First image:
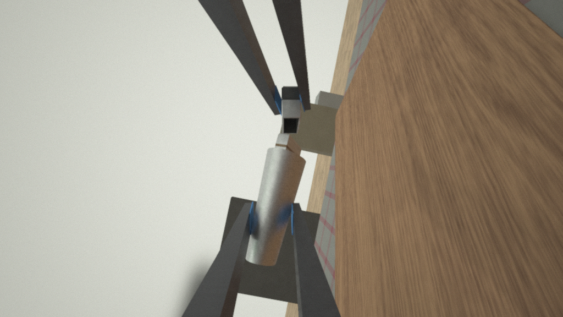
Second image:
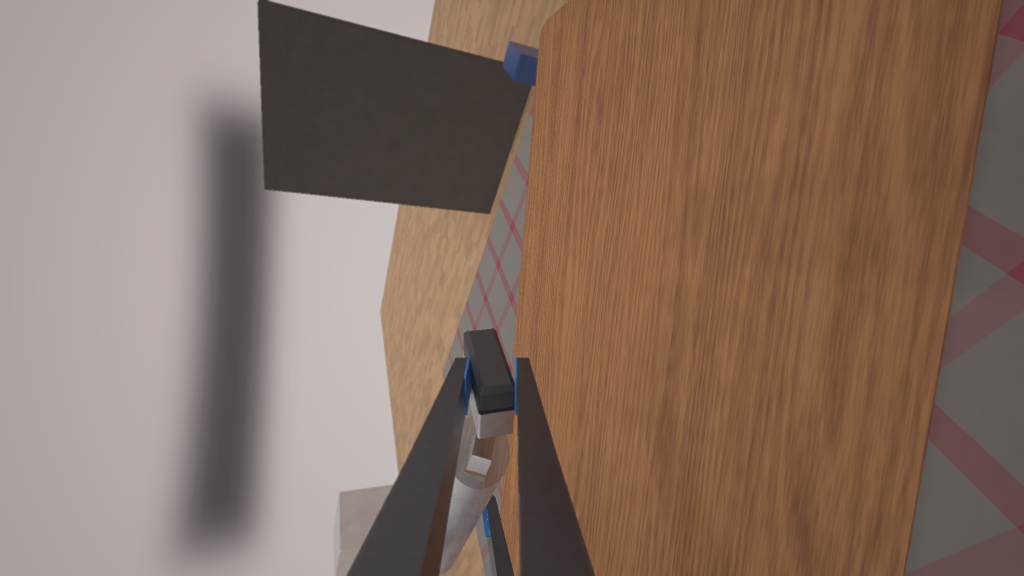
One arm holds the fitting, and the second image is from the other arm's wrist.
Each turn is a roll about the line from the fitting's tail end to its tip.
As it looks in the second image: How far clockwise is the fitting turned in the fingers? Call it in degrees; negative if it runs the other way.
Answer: 20
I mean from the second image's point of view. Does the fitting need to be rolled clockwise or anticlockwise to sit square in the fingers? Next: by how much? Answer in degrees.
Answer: 20° anticlockwise
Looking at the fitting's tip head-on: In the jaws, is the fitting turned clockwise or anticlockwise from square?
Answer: Clockwise
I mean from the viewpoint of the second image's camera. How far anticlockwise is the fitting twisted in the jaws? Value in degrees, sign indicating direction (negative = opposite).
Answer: -20
